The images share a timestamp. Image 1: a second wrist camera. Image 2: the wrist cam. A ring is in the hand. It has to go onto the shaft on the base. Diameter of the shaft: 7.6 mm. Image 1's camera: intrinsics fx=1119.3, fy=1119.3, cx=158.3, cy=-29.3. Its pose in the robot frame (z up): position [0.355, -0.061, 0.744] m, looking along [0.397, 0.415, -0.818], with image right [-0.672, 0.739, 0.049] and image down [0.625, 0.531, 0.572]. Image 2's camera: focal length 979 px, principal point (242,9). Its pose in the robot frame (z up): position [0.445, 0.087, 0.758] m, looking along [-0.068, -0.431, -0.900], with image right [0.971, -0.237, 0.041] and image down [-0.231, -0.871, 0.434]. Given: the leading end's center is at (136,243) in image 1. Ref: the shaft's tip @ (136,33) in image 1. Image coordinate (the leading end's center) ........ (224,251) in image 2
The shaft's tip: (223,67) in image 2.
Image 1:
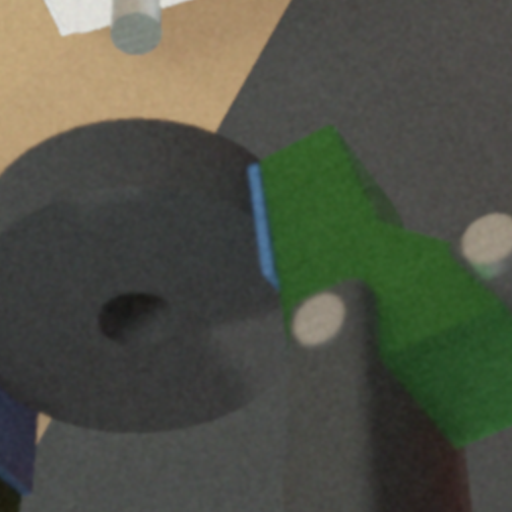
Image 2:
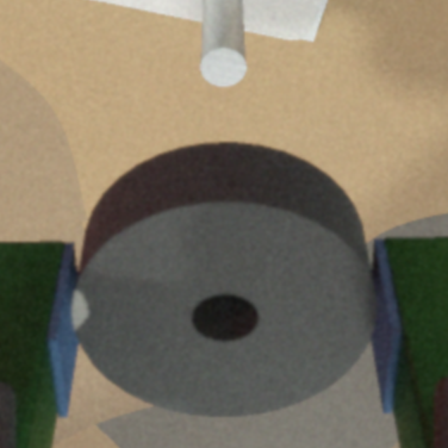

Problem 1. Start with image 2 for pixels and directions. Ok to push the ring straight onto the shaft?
Yes. It's lined up and straight, so slide it straight on.
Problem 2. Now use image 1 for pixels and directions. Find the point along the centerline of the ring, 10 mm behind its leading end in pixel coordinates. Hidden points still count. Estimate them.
(137,311)
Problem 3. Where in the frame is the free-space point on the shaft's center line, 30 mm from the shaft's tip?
(136,169)
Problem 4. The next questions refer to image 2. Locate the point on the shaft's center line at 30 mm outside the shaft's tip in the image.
(224,186)
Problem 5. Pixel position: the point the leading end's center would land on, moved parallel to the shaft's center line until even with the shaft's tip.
(223,67)
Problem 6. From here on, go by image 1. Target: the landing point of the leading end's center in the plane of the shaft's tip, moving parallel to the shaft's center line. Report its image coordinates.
(136,34)
